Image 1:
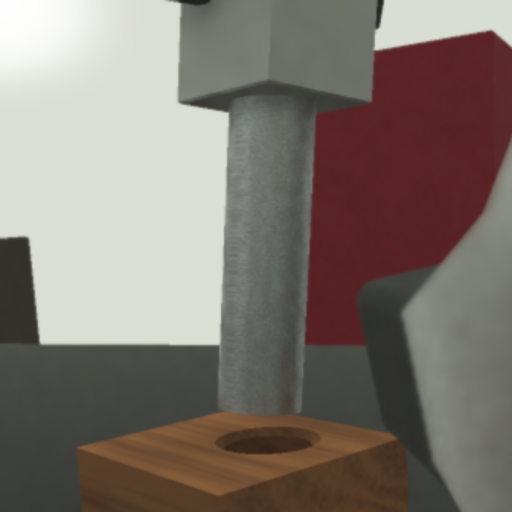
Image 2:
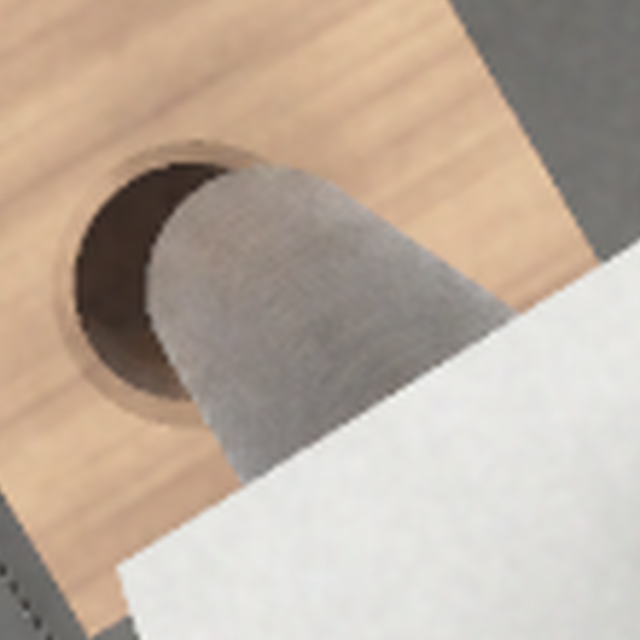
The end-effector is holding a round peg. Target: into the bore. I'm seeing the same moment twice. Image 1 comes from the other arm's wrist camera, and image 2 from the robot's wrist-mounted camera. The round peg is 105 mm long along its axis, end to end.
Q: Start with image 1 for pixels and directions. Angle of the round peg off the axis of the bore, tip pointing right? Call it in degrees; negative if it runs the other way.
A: -6.0
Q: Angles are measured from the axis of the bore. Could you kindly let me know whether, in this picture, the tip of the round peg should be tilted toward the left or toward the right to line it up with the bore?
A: The tip should be tilted toward the right.
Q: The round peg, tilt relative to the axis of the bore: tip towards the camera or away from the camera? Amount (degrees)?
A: towards, 3.9°
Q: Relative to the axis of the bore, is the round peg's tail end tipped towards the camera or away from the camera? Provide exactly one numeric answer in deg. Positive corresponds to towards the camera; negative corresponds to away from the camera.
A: -3.9
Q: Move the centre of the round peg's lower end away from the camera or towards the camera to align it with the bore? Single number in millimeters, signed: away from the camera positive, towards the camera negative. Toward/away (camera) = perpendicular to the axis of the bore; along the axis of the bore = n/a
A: -4.7
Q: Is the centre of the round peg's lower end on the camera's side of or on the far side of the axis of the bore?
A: far side
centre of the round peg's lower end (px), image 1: [259, 408]
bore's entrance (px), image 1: [267, 439]
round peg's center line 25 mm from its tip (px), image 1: [263, 299]
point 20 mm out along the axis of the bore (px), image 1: [262, 352]
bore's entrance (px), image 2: [195, 284]
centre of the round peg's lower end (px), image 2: [266, 284]
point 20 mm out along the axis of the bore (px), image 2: [229, 315]
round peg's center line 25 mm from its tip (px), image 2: [346, 371]
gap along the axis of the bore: 6.2 mm
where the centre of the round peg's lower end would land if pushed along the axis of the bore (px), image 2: [254, 276]
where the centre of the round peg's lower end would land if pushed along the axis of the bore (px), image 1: [260, 434]
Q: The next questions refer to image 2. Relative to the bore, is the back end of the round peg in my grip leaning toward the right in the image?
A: Yes
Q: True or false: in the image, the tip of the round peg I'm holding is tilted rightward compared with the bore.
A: False
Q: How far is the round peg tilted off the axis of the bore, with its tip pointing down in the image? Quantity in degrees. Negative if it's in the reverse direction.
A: -6.6
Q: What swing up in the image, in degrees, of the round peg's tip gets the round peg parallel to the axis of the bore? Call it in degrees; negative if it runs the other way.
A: -6.6
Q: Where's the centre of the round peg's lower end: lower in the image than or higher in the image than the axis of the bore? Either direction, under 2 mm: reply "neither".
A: neither
